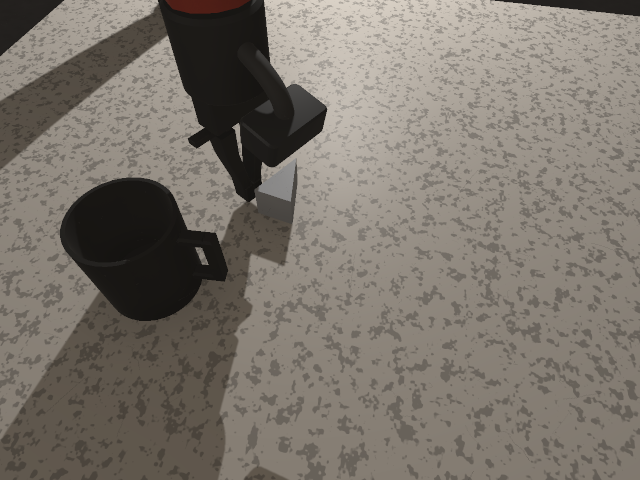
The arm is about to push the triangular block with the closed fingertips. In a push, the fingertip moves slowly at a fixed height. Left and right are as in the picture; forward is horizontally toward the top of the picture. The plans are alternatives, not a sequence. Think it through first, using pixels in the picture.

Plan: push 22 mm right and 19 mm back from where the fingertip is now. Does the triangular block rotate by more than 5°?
Center of mass: (281, 194)
Path: (249, 192) to (269, 206)
Looking along the push, its line passes 17 mm right of the center of mass.
Pushing on the right turns it counterclockwise.
Answer: Yes.

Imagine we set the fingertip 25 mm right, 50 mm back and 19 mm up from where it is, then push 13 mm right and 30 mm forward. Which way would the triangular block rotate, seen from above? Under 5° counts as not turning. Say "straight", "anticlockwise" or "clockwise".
Center of mass: (281, 194)
Path: (268, 218) to (284, 194)
Looking along the push, its line passes 7 mm right of the center of mass.
Pushing on the right turns it counterclockwise.
Answer: anticlockwise

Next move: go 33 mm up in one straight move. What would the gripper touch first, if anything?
Path of the gripper's tip: (249, 192) to (245, 169)
Height above the table: 12 mm to 45 mm
Nothing is in the way.
Answer: Nothing
